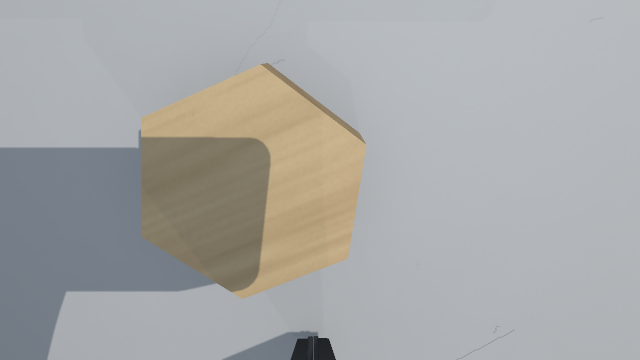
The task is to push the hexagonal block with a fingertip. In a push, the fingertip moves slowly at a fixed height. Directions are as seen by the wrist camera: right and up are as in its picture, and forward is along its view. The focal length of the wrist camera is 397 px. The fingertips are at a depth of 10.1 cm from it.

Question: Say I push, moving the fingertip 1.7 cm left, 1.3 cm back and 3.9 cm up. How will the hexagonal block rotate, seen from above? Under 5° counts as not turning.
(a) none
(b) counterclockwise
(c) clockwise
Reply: c

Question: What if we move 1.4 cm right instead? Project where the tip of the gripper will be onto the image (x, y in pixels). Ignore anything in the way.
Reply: (368, 348)
